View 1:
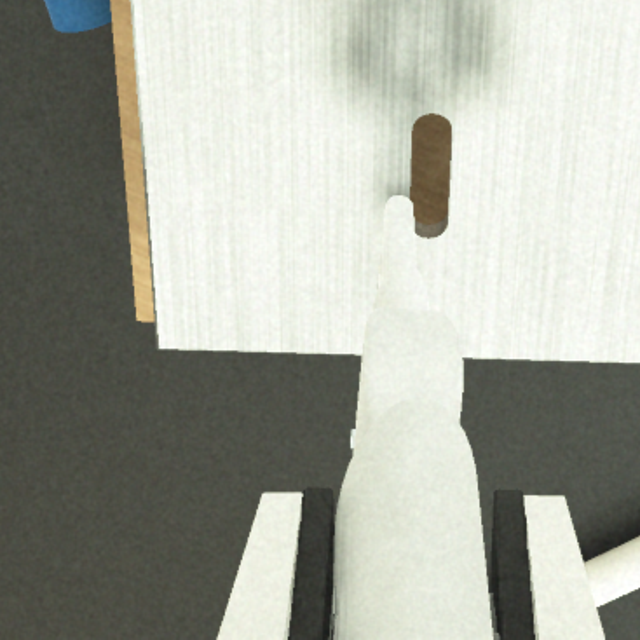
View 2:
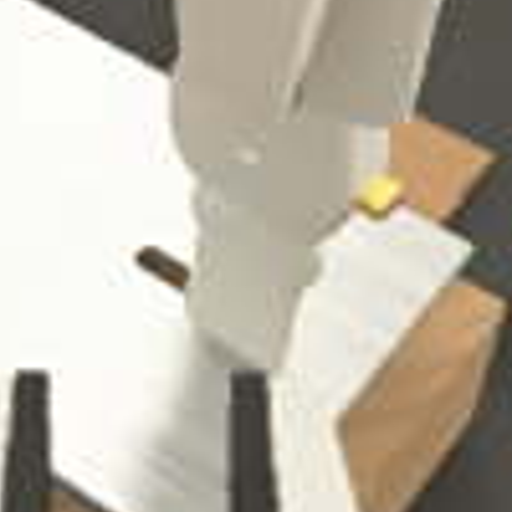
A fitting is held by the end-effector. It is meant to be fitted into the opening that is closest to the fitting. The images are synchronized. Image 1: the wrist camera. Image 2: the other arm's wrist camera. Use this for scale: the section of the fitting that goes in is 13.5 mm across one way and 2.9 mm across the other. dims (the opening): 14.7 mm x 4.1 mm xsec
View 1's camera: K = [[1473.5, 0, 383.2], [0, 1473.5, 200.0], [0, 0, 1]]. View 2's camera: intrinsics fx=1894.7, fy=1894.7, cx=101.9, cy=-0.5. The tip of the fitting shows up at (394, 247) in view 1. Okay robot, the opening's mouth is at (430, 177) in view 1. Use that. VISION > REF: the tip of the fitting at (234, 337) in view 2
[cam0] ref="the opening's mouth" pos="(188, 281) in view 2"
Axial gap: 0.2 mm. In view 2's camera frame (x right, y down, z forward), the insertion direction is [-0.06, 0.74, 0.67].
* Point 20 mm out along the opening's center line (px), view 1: (430, 287)
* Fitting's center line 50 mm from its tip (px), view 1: (408, 602)
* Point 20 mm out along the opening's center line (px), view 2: (205, 161)
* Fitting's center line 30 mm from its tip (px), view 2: (271, 144)
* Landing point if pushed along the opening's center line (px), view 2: (233, 338)
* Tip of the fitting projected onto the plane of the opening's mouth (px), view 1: (394, 246)
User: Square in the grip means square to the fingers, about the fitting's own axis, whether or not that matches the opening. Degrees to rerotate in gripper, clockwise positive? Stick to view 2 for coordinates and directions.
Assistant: -5.1°
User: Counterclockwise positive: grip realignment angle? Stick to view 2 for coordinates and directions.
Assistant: +5.1°
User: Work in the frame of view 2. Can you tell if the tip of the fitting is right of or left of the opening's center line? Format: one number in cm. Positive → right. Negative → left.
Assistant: 0.59
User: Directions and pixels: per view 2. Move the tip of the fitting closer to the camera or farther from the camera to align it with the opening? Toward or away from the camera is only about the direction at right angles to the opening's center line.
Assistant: Farther
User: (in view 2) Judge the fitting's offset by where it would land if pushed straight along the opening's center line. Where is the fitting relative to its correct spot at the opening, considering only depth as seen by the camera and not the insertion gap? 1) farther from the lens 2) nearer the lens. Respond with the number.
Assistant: 2
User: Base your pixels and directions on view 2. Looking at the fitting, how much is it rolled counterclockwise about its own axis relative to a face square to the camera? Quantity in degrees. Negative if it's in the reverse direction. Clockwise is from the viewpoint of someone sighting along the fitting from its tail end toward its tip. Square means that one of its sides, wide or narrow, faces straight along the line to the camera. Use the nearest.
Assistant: -28.3
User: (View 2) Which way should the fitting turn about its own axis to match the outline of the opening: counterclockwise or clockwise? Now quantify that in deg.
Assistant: Counterclockwise, 3.6°
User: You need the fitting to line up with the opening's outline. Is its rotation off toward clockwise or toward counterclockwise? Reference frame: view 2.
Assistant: It's off toward clockwise.
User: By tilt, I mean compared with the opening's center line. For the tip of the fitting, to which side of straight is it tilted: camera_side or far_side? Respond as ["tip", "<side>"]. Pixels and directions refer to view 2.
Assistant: ["tip", "camera_side"]
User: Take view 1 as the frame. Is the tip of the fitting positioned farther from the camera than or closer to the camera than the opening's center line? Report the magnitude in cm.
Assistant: Farther, 0.84 cm
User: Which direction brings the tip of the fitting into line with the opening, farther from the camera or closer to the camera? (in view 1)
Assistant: Closer
